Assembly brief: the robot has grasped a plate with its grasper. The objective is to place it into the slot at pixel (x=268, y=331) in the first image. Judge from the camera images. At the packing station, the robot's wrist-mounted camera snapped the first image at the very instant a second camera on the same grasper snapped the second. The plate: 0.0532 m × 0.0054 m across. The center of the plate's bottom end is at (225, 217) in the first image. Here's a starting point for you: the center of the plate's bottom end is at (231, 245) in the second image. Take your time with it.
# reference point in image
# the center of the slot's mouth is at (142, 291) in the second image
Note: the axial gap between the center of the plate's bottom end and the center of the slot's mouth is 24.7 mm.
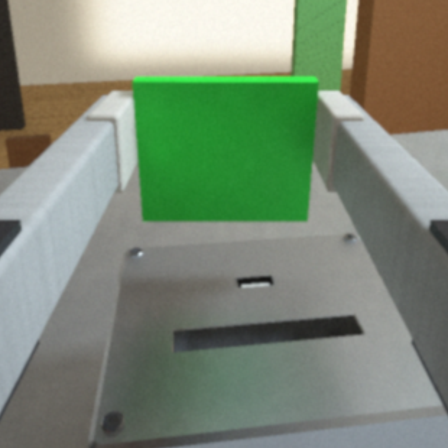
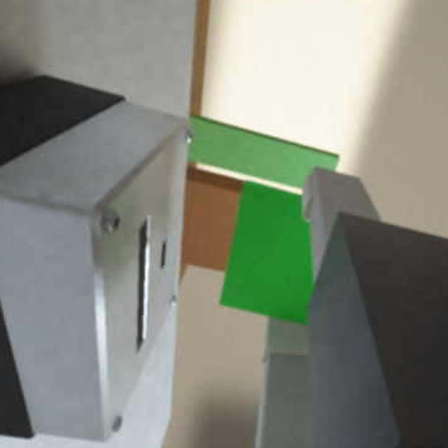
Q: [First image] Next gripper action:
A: Tilt the plate's tail end 3° further from the camera, pivoting on its leading end. Twist it 7° anticlockwise, as seen from its tail end. Shift the plate 14 mm to the right and 22 mm nearer to the camera. Then guide it straight in.
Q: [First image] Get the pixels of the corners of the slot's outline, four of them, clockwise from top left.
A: (173, 329), (353, 313), (364, 333), (173, 351)
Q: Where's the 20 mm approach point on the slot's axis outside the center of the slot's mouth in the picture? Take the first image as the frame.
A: (270, 274)
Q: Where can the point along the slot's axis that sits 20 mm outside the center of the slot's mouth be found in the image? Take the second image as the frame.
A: (201, 303)
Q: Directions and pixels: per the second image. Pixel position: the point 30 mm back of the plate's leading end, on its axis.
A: (306, 265)
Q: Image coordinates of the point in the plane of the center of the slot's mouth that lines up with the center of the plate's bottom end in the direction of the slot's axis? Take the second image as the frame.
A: (166, 231)
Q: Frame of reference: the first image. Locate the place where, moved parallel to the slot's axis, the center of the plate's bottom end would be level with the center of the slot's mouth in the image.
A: (225, 280)
